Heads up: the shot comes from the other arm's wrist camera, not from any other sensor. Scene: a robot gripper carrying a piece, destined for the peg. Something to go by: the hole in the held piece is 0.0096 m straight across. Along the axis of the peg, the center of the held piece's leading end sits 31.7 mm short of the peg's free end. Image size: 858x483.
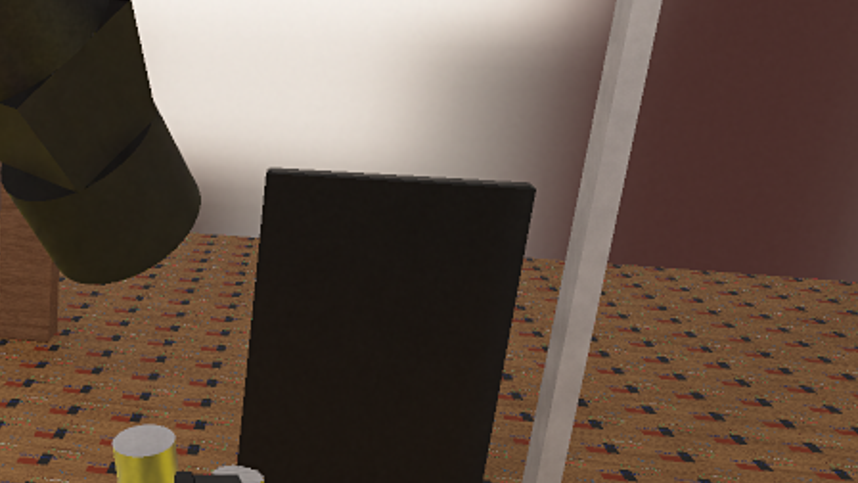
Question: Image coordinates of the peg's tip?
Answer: [143, 440]

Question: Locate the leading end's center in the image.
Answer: [126, 226]

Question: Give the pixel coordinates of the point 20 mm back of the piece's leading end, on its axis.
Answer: [56, 108]

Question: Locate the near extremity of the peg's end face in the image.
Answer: [145, 456]

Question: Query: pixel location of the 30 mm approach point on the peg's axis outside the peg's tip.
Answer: [116, 241]

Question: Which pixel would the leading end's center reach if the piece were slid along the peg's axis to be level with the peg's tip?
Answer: [154, 437]

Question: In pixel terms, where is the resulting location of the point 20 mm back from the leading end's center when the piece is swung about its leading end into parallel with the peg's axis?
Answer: [105, 70]

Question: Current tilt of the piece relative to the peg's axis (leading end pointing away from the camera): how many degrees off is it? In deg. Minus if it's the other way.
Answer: 19

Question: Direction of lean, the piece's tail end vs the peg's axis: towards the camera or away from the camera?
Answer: towards

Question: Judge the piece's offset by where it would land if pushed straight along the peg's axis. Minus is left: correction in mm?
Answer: -1.5 mm

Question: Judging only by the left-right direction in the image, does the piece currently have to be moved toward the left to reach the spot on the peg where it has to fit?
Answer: Yes
